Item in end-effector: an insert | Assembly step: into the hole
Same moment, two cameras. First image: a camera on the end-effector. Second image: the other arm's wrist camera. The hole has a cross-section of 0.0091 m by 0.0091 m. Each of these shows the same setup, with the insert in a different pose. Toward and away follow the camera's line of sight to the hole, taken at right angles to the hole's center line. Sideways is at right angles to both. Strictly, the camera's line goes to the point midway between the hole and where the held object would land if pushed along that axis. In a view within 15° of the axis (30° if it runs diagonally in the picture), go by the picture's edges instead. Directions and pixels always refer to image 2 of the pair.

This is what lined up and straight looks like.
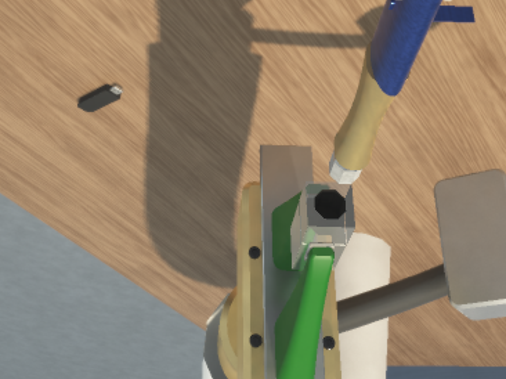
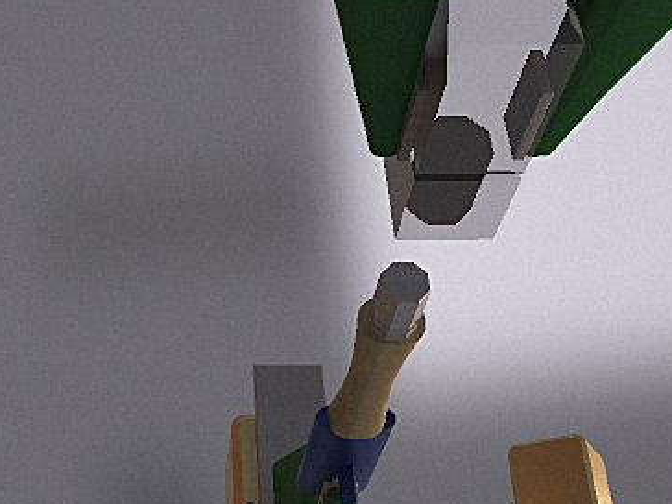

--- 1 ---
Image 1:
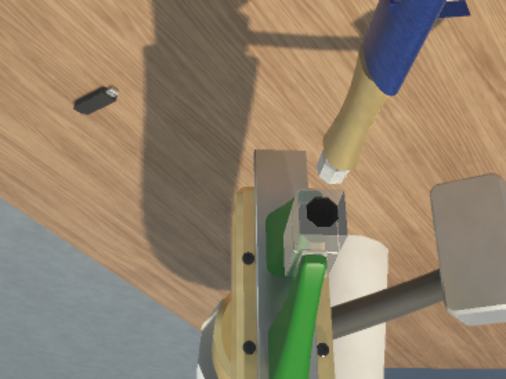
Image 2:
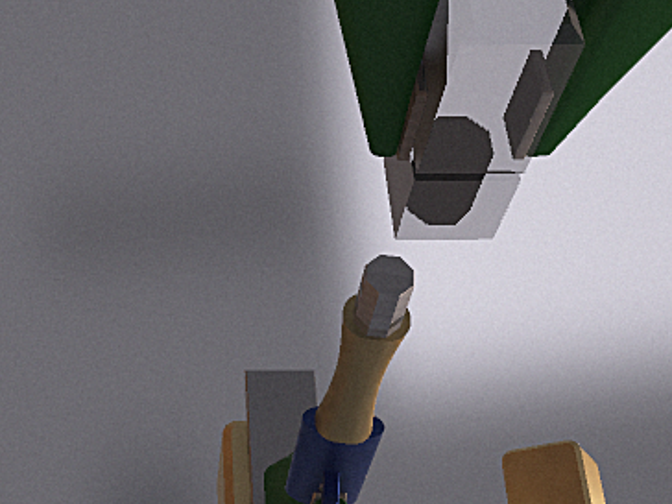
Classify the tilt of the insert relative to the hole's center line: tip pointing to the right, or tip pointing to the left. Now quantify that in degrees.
1° left
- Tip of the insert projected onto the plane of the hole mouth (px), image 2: (417, 195)
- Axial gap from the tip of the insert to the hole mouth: 23.1 mm

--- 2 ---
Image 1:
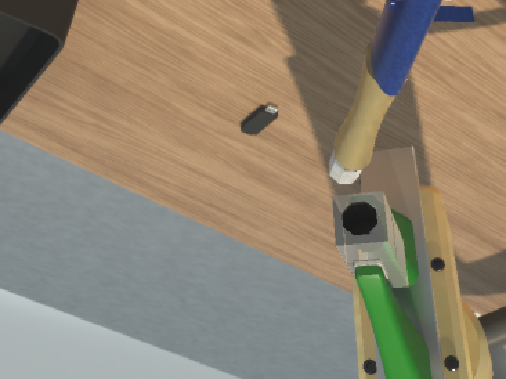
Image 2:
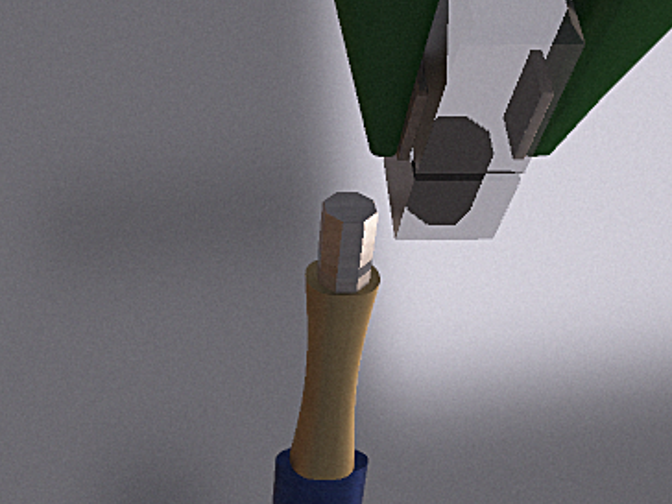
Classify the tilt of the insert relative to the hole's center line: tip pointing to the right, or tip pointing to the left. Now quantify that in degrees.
7° left
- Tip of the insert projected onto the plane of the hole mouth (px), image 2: (355, 185)
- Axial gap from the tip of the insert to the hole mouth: 5.5 mm

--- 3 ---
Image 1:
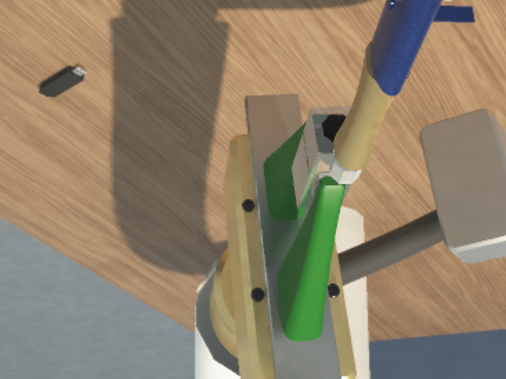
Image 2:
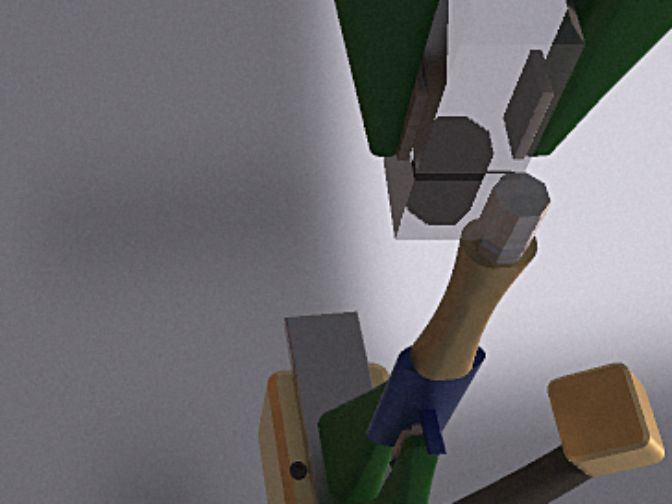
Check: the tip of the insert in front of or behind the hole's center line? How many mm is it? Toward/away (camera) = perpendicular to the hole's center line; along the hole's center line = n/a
6.6 mm behind
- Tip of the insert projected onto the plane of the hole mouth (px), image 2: (523, 193)
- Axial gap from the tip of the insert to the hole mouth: 0.2 mm

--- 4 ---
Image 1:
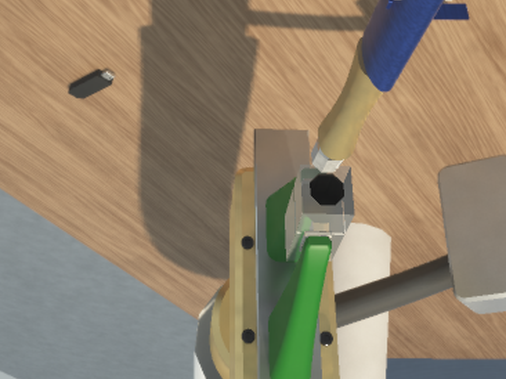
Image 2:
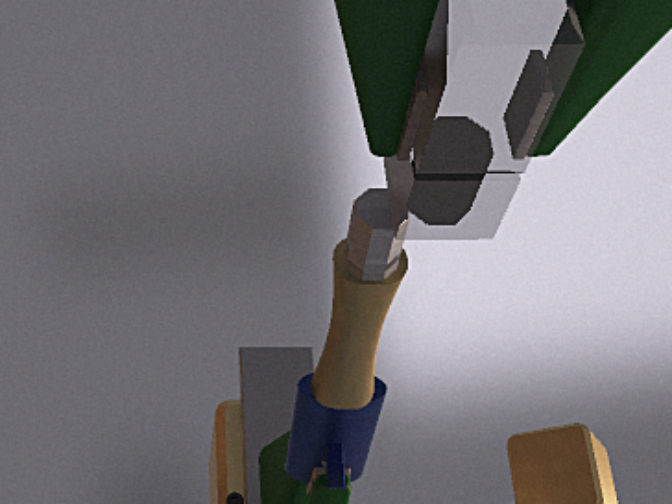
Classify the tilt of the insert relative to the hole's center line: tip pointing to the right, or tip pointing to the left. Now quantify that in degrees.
3° left
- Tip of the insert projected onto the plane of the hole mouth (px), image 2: (385, 197)
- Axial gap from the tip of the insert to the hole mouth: 3.0 mm
